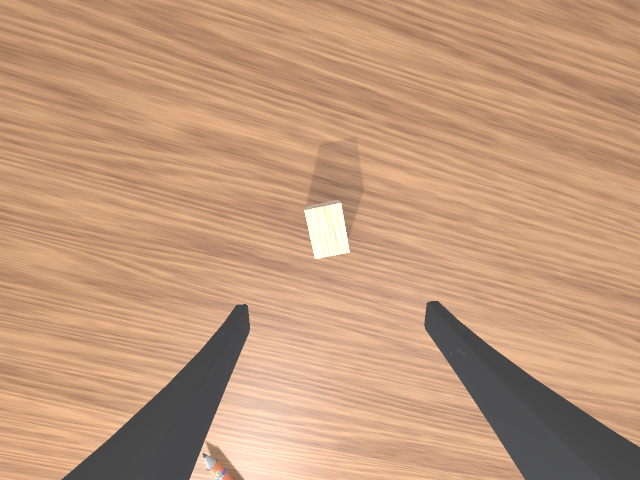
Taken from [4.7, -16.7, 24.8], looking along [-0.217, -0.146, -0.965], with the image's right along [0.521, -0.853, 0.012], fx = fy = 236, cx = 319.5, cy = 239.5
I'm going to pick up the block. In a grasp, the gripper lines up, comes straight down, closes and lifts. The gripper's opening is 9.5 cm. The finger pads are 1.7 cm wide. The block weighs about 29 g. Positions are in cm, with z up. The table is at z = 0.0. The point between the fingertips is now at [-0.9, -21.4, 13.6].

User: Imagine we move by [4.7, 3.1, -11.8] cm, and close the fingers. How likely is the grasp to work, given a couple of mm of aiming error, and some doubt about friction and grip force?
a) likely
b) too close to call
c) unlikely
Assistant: c

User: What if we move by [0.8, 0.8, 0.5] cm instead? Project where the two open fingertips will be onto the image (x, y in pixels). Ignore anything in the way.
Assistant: [239, 303] and [426, 300]
